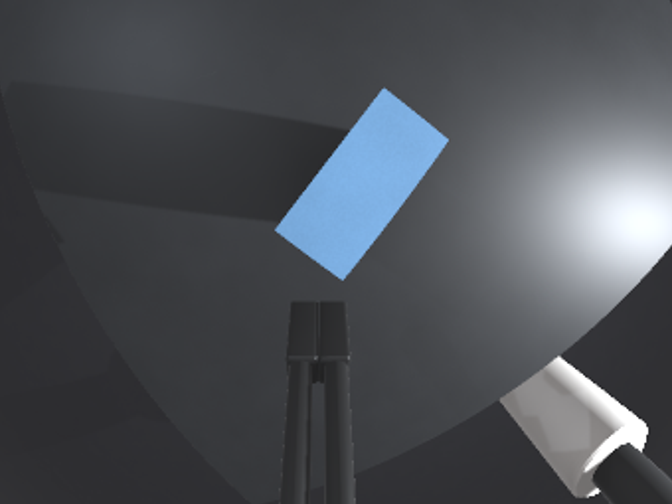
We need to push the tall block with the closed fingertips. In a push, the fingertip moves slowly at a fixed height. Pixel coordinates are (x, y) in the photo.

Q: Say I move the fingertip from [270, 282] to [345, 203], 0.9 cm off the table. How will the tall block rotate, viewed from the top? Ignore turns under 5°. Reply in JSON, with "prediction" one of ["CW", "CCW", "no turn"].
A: {"prediction": "CCW"}
